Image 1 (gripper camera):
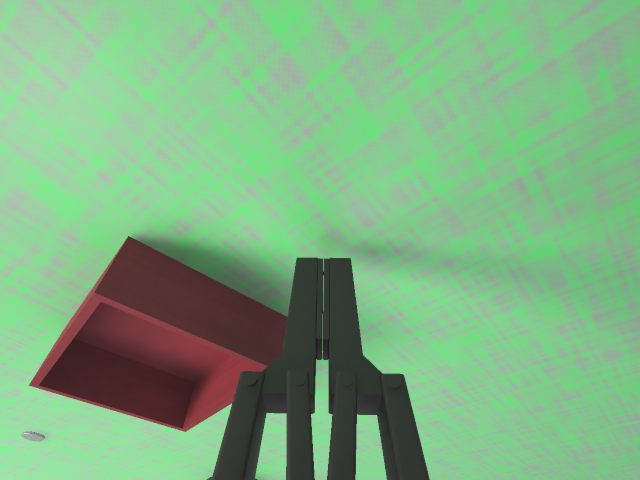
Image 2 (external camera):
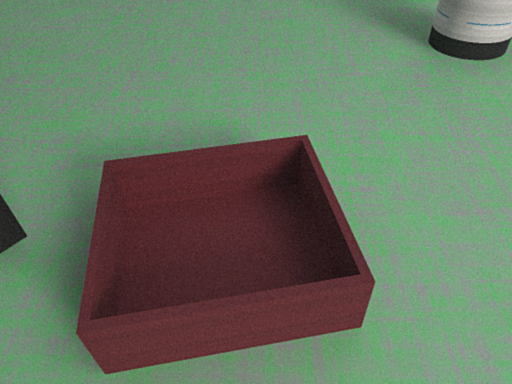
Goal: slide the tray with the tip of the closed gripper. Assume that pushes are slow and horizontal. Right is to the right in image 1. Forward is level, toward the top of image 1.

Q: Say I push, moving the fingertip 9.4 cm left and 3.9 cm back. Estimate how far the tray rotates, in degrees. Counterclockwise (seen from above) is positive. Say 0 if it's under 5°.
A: 26
